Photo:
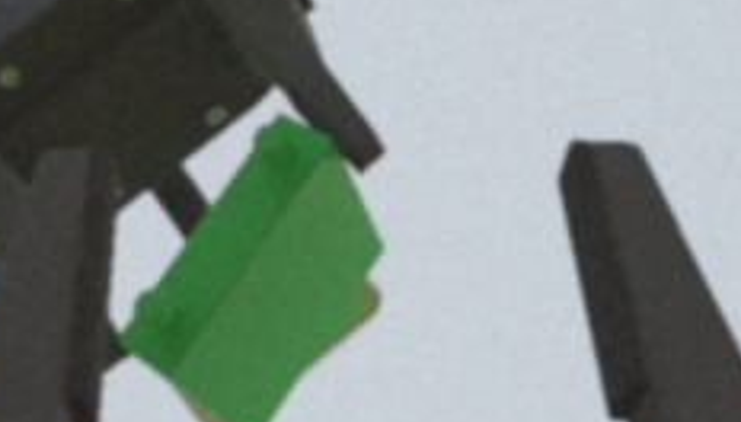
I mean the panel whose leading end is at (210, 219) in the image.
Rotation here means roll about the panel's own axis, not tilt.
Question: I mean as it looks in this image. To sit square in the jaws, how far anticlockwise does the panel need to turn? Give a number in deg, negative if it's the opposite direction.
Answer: -19

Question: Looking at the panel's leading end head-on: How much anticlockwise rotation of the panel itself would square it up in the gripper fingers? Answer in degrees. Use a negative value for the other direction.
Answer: -19
